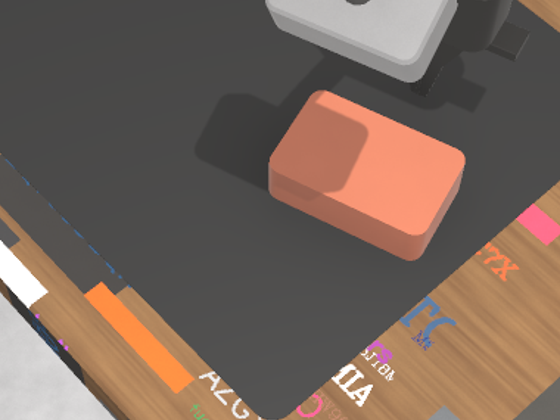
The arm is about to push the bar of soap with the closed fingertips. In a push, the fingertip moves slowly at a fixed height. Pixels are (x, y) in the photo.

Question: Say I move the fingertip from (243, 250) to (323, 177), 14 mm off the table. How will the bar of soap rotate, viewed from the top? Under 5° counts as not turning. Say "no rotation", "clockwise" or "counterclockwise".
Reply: clockwise
